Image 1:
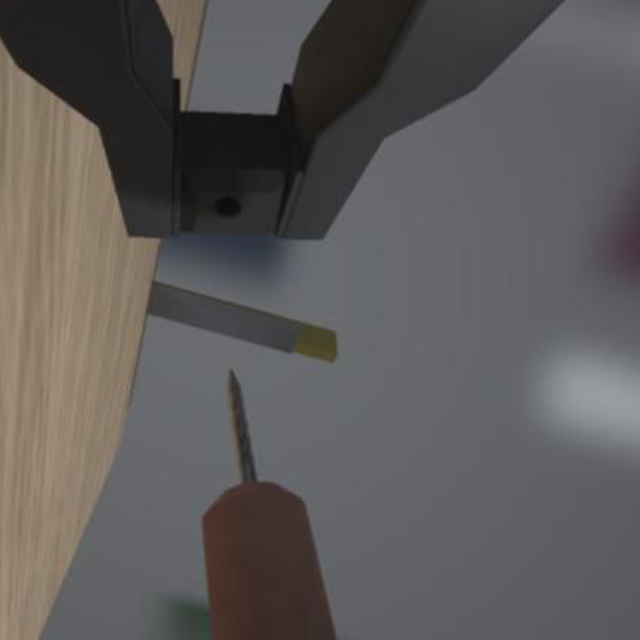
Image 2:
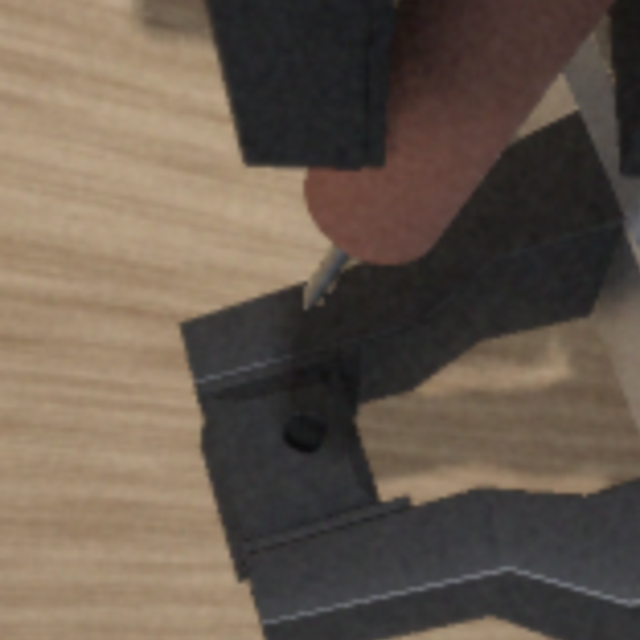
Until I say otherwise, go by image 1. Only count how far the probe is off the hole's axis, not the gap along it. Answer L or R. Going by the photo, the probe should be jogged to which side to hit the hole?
R
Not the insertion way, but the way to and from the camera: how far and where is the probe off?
2.5 mm too far from the camera
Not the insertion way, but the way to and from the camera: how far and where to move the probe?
2.5 mm closer to the camera
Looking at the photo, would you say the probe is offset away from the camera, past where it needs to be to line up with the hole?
Yes
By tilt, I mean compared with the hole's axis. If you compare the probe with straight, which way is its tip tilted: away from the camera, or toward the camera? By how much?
Away from the camera, 9 degrees
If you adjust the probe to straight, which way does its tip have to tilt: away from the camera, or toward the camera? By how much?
Toward the camera, 9 degrees
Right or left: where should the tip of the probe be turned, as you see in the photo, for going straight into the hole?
right
